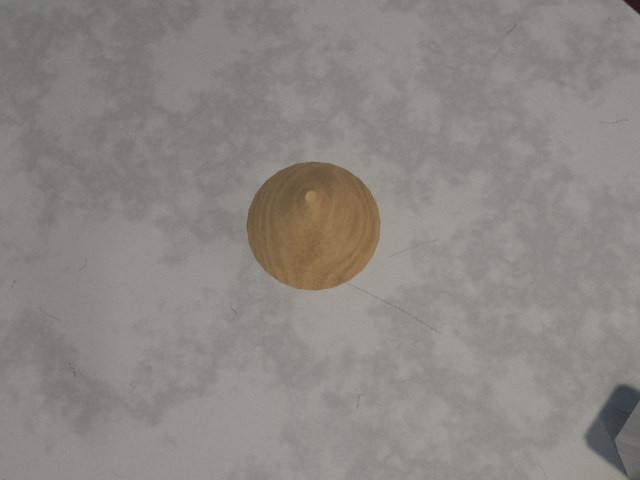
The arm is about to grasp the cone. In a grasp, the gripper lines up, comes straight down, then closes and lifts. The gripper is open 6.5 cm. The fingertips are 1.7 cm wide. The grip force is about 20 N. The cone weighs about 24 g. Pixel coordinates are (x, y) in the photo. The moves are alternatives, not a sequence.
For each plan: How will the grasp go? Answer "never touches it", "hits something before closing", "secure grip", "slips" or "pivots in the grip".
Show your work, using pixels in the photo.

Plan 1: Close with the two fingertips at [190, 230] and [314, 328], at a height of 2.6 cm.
Way in: clear.
Between the pads: nothing. They close 1.8 cm to the side of it.
Answer: never touches it

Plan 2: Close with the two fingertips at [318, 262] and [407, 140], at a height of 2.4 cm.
Way in: clear.
The fingers overlap it by 1.0 cm from their tips.
They meet a corner or a slope.
That's too steep for friction to hold.
Answer: slips
